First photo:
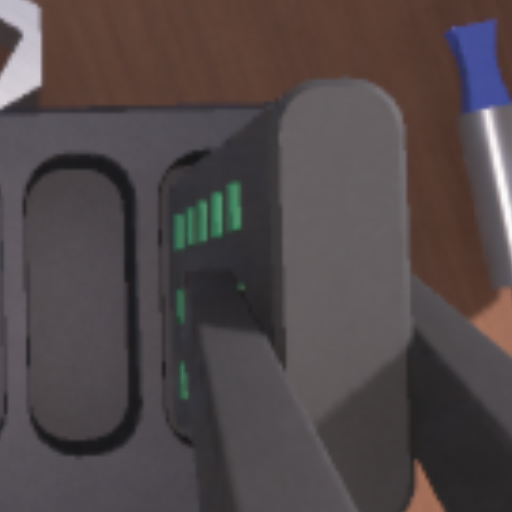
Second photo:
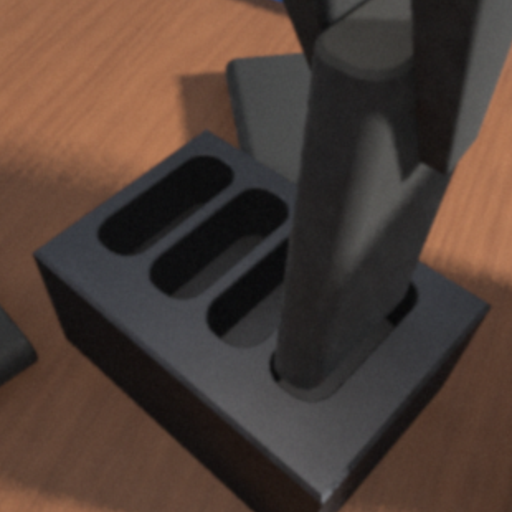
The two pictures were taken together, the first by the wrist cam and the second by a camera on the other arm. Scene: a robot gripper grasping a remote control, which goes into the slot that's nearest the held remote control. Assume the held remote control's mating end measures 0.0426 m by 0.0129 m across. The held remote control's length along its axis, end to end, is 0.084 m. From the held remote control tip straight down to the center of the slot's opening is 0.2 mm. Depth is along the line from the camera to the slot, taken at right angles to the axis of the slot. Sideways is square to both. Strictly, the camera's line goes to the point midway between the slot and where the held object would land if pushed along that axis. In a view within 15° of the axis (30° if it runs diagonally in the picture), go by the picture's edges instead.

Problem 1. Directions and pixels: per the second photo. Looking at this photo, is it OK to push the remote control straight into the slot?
Yes. It's lined up and straight, so push it straight in.

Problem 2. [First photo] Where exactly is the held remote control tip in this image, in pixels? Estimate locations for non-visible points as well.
[210, 305]

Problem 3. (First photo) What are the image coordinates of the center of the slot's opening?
[217, 300]

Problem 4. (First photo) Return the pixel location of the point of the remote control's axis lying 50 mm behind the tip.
[272, 305]

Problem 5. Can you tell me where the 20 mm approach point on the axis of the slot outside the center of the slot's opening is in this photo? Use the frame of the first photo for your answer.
[238, 299]

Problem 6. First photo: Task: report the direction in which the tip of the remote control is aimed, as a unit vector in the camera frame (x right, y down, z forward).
[-0.03, 0.03, 1.00]

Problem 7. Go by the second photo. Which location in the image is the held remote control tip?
[341, 326]

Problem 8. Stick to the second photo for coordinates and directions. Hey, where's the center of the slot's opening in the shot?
[346, 327]

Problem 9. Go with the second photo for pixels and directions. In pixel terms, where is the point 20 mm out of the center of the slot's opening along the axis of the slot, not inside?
[360, 278]

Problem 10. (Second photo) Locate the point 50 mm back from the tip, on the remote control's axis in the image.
[383, 177]

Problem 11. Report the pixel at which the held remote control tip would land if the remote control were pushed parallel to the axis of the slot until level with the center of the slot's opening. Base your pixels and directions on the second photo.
[341, 327]

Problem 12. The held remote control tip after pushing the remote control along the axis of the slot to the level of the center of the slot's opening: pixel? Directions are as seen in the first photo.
[210, 305]

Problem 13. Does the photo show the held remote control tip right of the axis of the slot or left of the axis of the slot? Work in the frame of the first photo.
Left
